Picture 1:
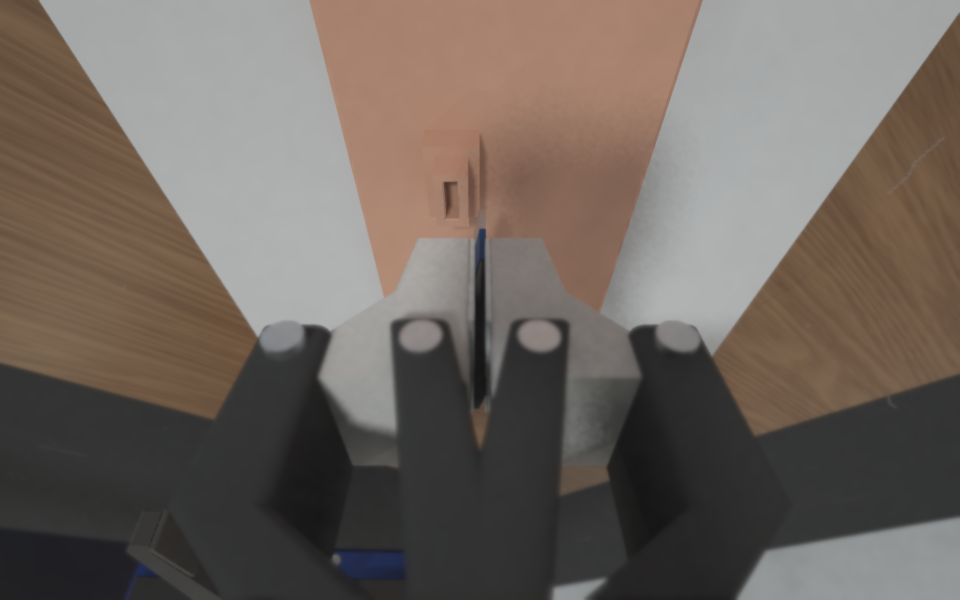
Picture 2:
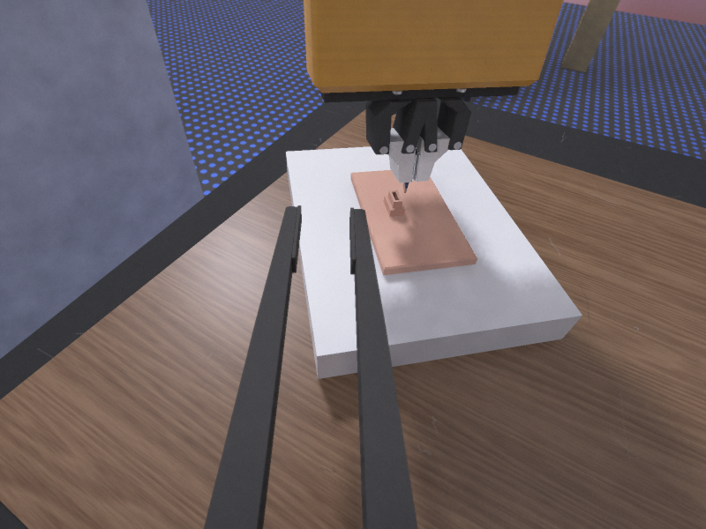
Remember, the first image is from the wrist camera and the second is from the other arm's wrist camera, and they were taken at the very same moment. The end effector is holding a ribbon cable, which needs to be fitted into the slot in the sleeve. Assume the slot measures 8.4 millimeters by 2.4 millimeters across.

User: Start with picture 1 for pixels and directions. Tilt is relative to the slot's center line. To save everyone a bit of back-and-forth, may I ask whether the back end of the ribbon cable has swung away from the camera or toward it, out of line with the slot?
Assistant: Away
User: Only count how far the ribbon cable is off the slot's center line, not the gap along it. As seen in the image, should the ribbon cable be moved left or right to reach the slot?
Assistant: Left
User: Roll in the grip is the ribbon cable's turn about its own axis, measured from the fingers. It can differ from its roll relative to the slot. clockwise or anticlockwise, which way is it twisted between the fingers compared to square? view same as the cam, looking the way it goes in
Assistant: clockwise
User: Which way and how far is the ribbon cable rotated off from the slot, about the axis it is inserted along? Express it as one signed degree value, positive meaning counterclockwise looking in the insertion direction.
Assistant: -9°
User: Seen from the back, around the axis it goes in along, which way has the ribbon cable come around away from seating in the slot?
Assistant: Clockwise
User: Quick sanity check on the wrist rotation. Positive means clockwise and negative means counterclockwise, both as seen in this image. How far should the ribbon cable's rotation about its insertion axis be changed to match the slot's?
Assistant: -9°
